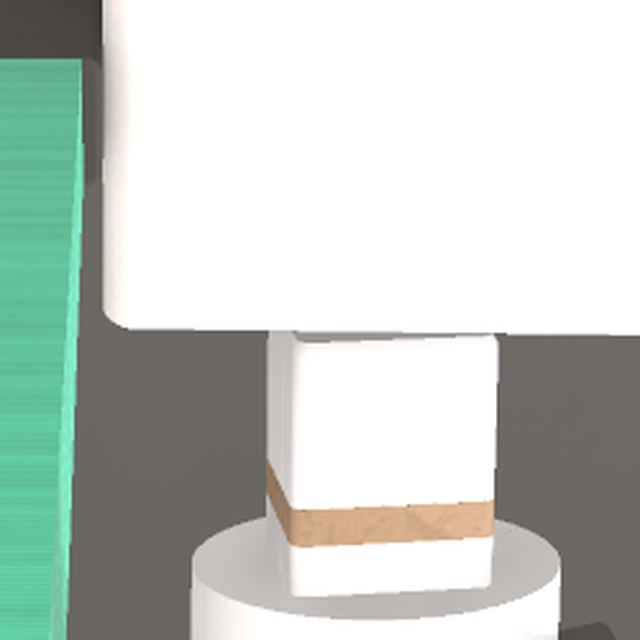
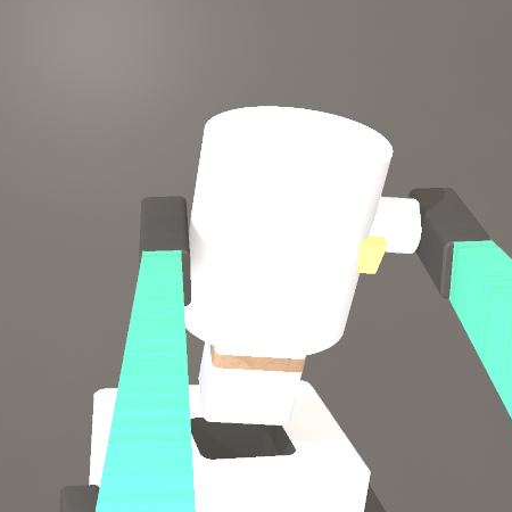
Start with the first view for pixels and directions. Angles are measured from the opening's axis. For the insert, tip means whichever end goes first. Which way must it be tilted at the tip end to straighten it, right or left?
right
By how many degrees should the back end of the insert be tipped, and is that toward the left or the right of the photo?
2°, toward the left.
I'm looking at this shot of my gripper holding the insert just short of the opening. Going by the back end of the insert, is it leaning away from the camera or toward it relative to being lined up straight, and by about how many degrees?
Toward the camera, 13°
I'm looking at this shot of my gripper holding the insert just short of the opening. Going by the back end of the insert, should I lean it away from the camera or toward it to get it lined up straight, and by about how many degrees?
Away from the camera, 13°
